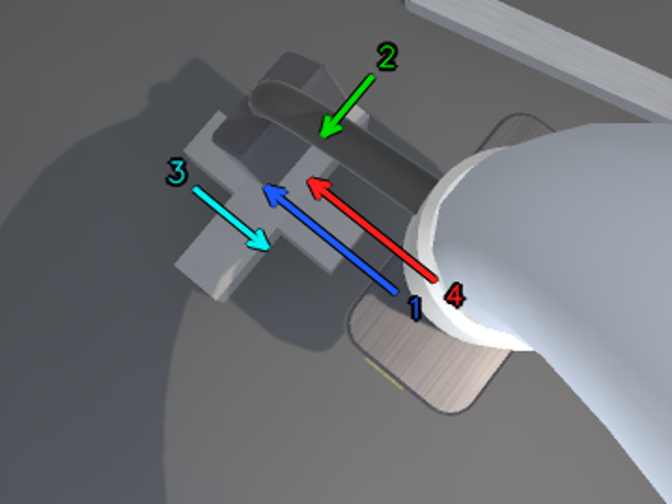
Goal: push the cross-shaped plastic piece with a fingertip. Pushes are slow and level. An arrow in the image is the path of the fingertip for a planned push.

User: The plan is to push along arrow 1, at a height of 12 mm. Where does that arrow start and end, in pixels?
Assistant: From [394, 291] to [267, 188]

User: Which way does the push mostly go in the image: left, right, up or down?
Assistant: left

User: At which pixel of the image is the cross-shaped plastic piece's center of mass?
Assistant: [275, 194]

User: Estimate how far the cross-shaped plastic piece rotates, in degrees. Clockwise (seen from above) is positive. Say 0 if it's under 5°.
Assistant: 0
